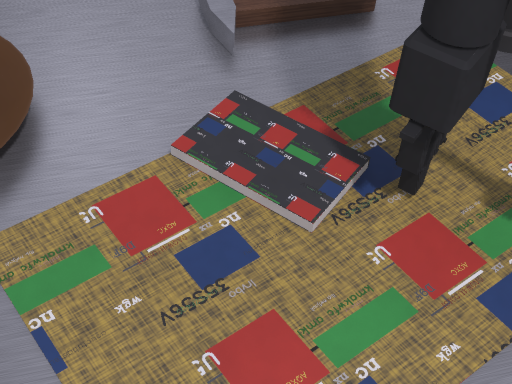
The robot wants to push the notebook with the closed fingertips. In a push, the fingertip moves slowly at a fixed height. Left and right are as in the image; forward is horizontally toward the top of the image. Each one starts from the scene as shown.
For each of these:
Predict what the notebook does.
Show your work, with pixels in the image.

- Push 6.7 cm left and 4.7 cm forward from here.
Center of mass: (270, 156)
Path: (410, 185) to (323, 141)
Looking along the push, its line passes 4.0 cm right of the center of mass.
Pushing on the right turns it counterclockwise.
Answer: It slides, and turns counterclockwise by about 15° (seen from above).

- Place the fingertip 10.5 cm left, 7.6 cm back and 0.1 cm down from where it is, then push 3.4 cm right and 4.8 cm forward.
Center of mass: (270, 156)
Path: (281, 258) to (323, 209)
Looking along the push, its line passes 6.6 cm right of the center of mass.
Pushing on the right turns it counterclockwise.
Answer: It slides, and turns counterclockwise by about 15° (seen from above).

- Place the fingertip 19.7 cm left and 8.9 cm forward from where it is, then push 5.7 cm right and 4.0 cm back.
Center of mass: (270, 156)
Path: (171, 103) to (236, 137)
The line of the push goes through the center of mass.
That leaves almost no lever to turn it.
Answer: It slides along with almost no turn.

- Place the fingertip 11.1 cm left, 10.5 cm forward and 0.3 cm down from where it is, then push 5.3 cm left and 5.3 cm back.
Center of mass: (270, 156)
Path: (269, 97) to (207, 135)
Looking along the push, its line passes 5.4 cm right of the center of mass.
Pushing on the right turns it counterclockwise.
Answer: It slides, and turns counterclockwise by about 35° (seen from above).

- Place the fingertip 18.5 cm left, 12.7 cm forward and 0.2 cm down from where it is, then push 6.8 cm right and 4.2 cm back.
Center of mass: (270, 156)
Path: (187, 78) to (262, 111)
Looking along the push, its line passes 4.4 cm left of the center of mass.
Pushing on the left turns it clockwise.
Answer: It slides, and turns clockwise by about 15° (seen from above).

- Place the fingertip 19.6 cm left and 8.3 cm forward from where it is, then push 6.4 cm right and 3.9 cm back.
Center of mass: (270, 156)
Path: (171, 108) to (244, 141)
Looking along the push, its line passes 0.1 cm left of the center of mass.
That leaves almost no lever to turn it.
Answer: It slides along with almost no turn.

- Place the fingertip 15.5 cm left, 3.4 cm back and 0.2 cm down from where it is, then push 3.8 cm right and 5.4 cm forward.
Center of mass: (270, 156)
Path: (213, 213) to (263, 164)
The line of the push goes through the center of mass.
That leaves almost no lever to turn it.
Answer: It slides along with almost no turn.

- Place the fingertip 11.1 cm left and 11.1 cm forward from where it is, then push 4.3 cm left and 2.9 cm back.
Center of mass: (270, 156)
Path: (269, 90) to (219, 110)
Looking along the push, its line passes 6.8 cm right of the center of mass.
Pushing on the right turns it counterclockwise.
Answer: It slides, and turns counterclockwise by about 20° (seen from above).
